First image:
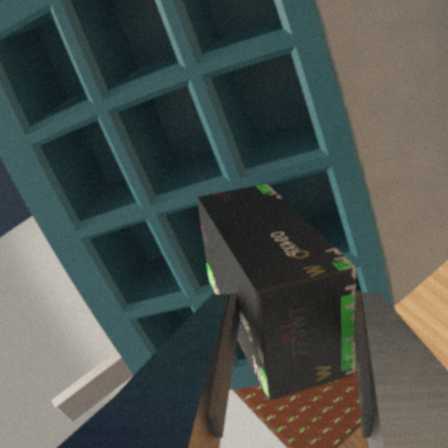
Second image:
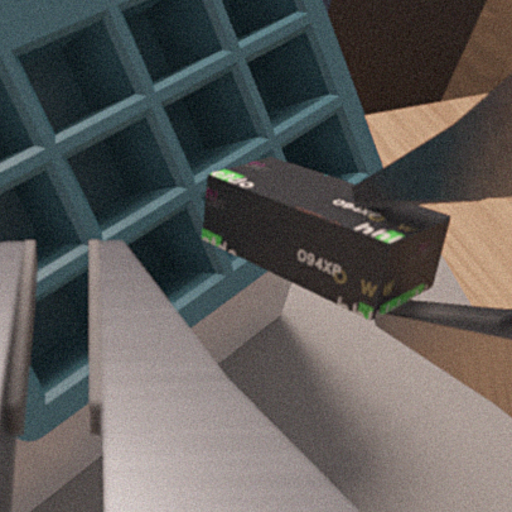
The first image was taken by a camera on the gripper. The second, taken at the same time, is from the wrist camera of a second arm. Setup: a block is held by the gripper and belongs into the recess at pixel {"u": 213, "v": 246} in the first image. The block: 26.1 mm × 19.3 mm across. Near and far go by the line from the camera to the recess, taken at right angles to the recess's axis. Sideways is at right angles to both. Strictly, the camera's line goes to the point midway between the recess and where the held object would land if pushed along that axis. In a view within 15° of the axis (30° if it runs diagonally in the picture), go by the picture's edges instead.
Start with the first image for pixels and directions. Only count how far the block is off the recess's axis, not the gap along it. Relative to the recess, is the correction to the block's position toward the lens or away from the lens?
Away from the lens

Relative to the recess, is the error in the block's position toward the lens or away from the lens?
Toward the lens

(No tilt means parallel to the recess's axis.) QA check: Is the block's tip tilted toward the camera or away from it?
The tip is tilted 15° away from the camera.

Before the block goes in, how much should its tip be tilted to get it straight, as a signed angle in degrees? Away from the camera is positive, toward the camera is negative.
-15°

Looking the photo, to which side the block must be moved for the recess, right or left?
Left

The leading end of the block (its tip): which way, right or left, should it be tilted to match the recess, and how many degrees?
Right, 20°

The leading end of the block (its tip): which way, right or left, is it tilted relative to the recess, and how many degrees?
Left, 20°

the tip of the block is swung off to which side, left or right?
left

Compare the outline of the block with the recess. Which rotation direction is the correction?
Counterclockwise

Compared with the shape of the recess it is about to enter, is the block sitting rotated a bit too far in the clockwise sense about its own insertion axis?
Yes

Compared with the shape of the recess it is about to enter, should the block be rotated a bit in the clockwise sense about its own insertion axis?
No
